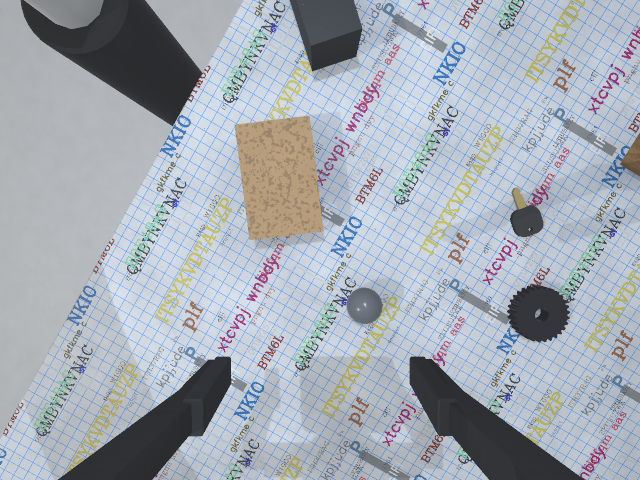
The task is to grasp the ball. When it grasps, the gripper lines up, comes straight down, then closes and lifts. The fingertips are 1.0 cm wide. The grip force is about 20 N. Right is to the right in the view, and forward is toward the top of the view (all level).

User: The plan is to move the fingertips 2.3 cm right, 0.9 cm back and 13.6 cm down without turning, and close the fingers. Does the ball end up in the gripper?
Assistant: Yes.

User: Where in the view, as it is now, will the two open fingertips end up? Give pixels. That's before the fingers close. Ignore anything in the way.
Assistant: (299, 310) and (393, 310)

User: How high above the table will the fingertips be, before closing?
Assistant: 1.6 cm
